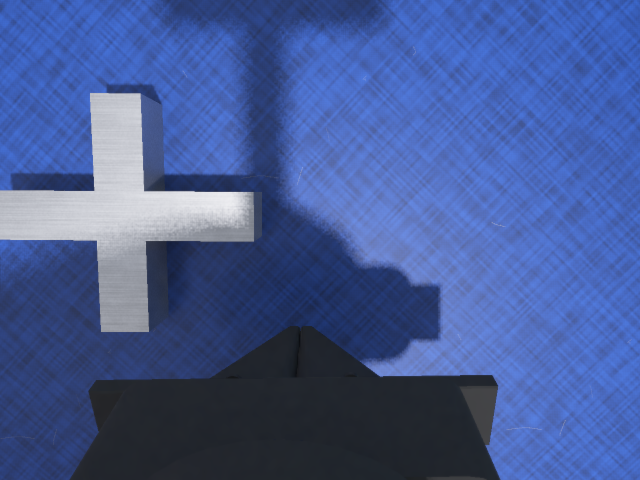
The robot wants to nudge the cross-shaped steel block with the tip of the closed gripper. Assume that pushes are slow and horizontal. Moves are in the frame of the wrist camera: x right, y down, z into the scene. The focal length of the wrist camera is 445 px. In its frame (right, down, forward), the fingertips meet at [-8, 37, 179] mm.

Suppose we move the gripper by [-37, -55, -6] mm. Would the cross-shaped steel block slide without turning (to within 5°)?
No

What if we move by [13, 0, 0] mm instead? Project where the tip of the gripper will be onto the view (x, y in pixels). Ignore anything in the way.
[332, 331]

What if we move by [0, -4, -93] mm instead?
[279, 407]
